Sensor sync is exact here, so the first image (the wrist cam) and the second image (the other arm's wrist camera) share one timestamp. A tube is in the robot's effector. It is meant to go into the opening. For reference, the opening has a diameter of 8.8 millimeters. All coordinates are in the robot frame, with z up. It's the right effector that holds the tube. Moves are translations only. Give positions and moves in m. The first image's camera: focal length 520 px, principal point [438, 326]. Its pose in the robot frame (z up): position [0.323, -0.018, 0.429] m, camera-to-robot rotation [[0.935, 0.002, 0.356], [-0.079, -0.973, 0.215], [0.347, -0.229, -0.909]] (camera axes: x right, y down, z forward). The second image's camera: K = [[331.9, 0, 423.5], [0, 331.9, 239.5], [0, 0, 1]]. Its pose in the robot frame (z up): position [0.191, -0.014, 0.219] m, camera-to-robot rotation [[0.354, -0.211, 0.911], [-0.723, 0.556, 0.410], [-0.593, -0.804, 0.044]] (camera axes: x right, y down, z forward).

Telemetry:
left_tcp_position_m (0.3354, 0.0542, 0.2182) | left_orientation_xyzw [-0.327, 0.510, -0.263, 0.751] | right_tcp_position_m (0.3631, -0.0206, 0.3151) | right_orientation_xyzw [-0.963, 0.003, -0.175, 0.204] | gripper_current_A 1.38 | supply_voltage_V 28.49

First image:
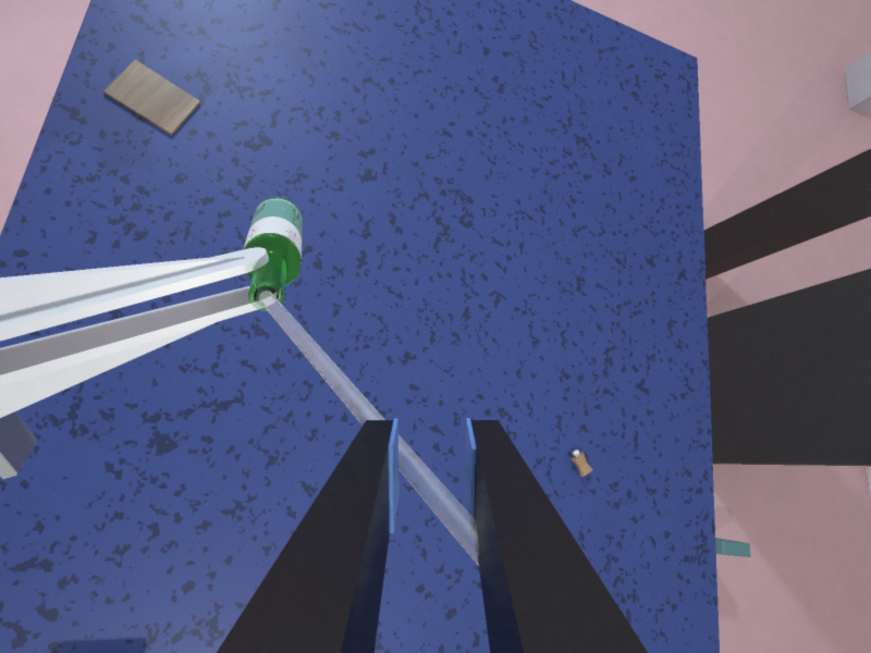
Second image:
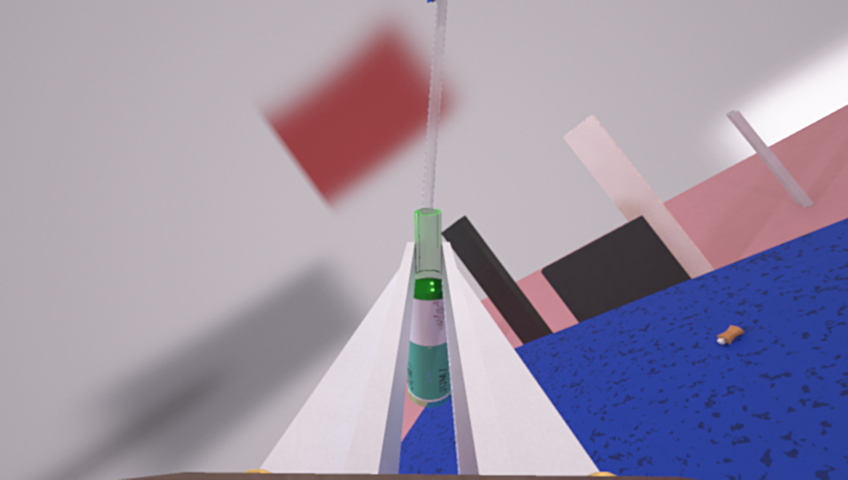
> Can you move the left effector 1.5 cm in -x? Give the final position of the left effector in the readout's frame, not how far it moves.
(0.3204, 0.0542, 0.2182)
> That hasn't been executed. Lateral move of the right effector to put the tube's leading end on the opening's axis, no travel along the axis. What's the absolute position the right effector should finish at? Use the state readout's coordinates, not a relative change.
(0.3631, -0.0208, 0.3149)
